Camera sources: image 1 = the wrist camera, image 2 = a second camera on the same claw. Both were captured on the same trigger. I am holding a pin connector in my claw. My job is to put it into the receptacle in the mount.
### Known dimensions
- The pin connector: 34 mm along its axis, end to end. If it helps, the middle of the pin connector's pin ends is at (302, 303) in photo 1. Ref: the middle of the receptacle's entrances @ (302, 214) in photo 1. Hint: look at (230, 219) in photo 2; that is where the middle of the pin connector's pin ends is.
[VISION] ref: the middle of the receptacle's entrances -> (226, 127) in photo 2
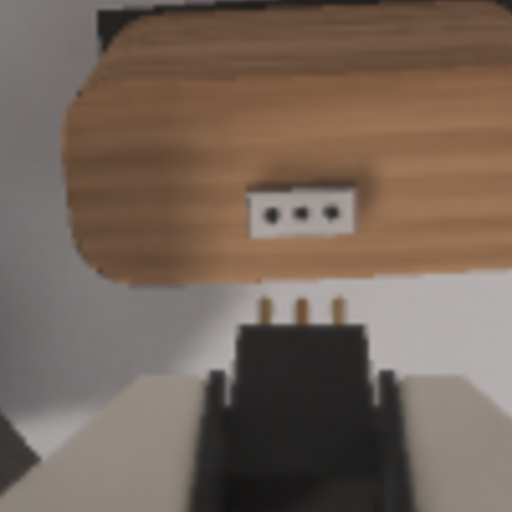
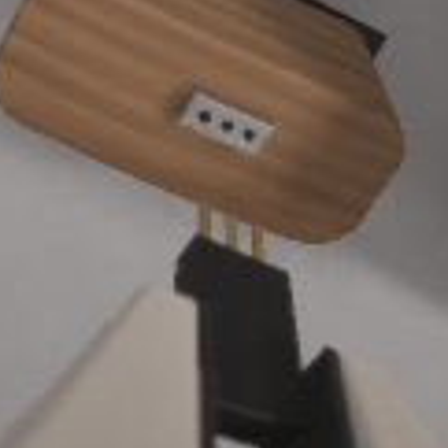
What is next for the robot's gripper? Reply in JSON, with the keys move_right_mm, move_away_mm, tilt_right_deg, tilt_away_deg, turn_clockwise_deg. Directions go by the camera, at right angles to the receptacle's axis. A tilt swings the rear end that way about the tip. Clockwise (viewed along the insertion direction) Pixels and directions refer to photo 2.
{"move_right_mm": 0.0, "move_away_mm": 0.1, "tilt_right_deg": 0, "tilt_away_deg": 0, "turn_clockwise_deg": -3}
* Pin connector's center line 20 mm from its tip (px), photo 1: (302, 407)
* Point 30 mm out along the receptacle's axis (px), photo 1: (302, 332)
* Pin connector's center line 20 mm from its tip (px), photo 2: (235, 329)
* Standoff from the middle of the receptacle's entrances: 23.5 mm
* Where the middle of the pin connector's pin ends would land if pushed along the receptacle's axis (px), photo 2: (226, 126)
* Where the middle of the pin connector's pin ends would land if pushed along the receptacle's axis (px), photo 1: (302, 215)
